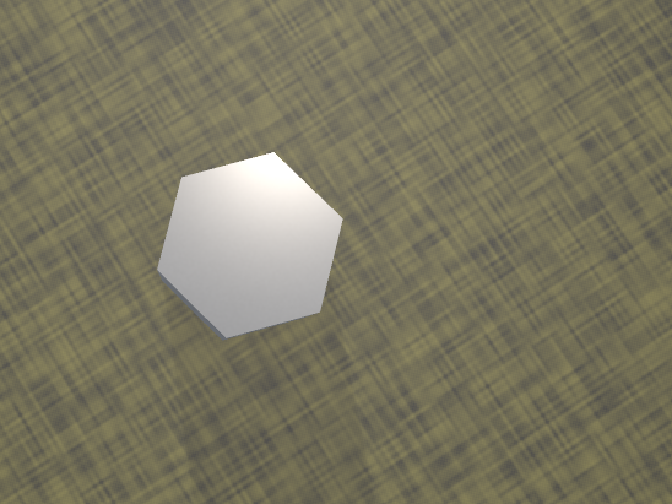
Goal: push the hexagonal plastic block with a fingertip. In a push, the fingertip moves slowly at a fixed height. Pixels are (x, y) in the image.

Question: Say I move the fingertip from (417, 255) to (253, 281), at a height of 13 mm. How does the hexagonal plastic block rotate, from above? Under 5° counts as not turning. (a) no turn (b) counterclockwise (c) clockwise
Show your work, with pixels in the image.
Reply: In the image, it goes mostly left.
The center of mass is at (246, 252).
The push's line passes below the center of mass.
Pushing left, below the center of mass, turns it clockwise.
Answer: c
